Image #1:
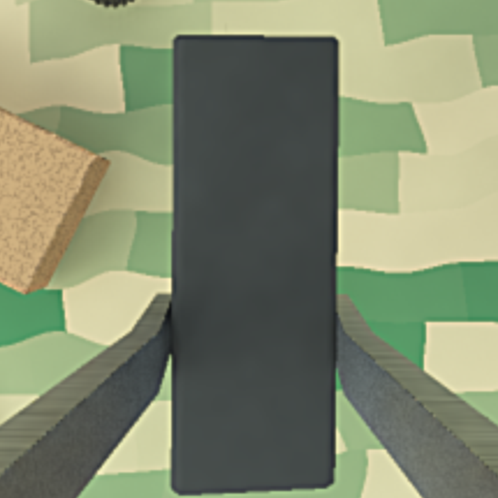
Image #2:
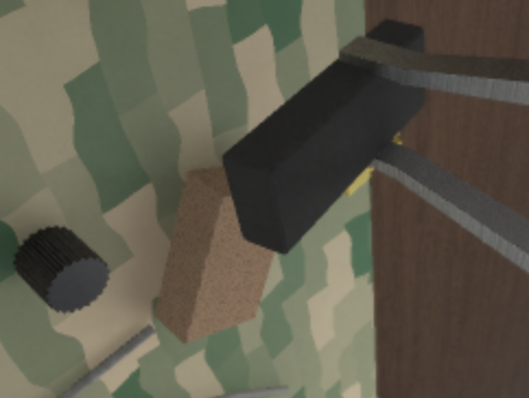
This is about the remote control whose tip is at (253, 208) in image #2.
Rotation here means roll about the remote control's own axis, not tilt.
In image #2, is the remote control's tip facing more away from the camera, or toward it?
toward
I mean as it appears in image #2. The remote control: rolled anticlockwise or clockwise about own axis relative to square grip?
anticlockwise
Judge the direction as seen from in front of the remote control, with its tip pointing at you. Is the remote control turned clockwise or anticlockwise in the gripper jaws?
anticlockwise
